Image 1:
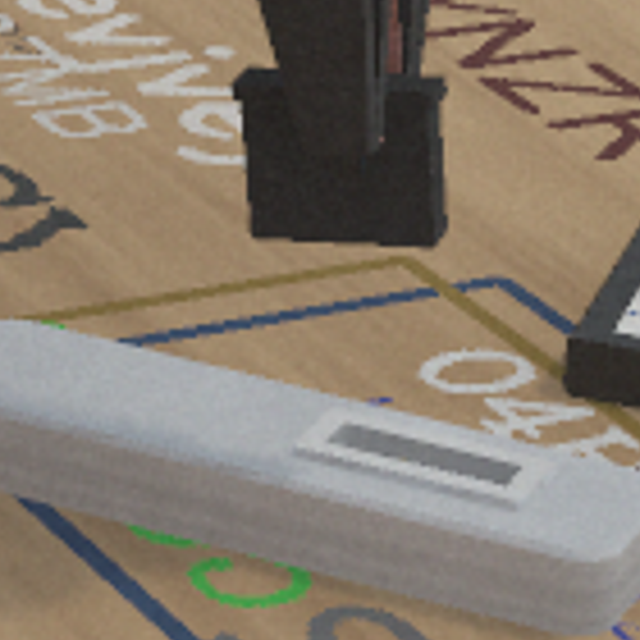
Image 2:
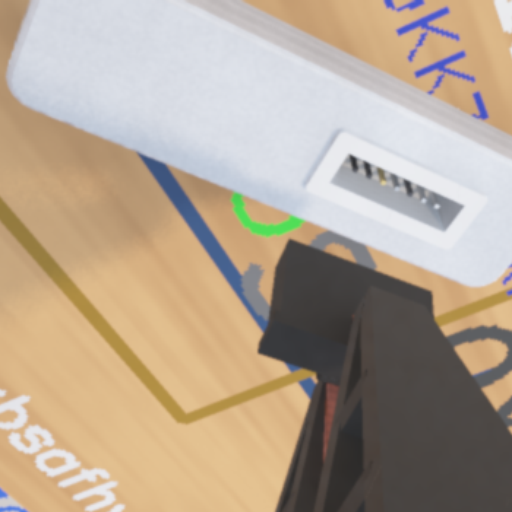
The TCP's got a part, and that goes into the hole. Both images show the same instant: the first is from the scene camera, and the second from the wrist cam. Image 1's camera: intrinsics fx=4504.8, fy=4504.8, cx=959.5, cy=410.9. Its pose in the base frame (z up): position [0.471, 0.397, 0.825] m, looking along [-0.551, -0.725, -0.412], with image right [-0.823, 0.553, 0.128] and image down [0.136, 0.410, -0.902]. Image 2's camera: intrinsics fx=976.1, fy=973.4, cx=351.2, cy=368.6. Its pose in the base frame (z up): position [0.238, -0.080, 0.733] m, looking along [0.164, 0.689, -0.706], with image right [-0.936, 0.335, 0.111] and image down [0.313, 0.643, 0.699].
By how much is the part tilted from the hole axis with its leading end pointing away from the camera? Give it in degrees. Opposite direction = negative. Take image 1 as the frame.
-2

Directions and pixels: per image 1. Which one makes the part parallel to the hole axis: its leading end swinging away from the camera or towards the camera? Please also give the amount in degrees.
Away, 2°
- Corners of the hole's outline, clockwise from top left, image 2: (348, 153), (465, 205), (444, 232), (329, 182)

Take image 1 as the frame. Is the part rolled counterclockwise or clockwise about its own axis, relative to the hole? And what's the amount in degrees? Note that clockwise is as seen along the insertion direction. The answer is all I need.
Counterclockwise, 6°

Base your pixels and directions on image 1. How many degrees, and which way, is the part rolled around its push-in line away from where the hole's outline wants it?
6° counterclockwise.

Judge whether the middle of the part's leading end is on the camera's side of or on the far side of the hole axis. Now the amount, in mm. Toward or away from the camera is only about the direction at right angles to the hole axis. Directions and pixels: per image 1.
Far side, 2.3 mm

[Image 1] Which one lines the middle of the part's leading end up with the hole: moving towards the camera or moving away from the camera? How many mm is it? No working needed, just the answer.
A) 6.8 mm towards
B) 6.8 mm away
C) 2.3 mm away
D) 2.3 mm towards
D
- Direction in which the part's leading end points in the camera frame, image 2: [0.02, -0.66, 0.75]
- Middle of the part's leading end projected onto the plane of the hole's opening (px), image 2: (336, 176)
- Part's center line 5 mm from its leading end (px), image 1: (346, 193)
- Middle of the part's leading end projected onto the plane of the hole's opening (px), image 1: (333, 437)
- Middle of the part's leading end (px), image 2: (354, 278)

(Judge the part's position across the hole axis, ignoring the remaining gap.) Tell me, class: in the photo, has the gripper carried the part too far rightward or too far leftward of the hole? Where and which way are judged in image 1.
It has carried it too far leftward.

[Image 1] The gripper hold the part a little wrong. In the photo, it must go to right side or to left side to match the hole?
Right side
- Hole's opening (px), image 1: (425, 454)
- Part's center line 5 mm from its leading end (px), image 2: (353, 300)
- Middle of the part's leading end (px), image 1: (349, 236)

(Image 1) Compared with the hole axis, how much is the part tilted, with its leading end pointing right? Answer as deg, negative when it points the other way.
8

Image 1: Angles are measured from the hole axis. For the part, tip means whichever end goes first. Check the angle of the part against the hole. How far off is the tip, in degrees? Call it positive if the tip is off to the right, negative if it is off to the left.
+8°
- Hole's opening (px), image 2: (398, 194)
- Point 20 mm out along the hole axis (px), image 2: (419, 276)
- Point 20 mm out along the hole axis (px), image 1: (439, 287)

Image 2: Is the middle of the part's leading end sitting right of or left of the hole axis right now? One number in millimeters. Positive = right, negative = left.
-8.6

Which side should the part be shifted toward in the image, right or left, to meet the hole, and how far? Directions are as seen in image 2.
Right, 8.6 mm
